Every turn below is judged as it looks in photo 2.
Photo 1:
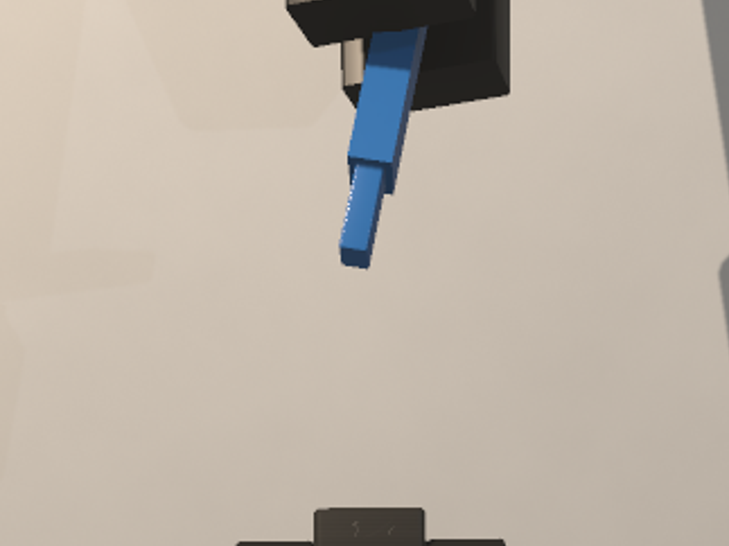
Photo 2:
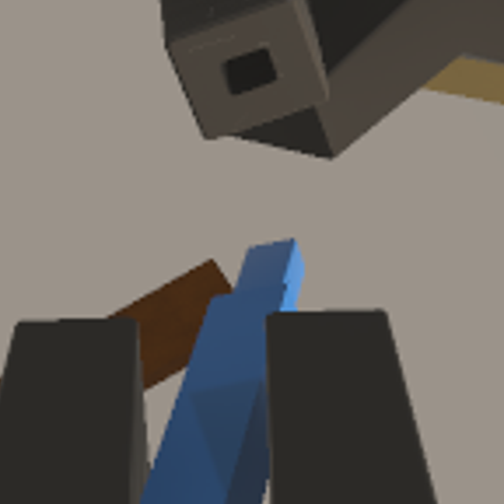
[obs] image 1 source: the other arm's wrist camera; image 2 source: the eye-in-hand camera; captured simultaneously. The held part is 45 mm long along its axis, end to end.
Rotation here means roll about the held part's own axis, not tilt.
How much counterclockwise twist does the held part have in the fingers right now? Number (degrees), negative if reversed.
15
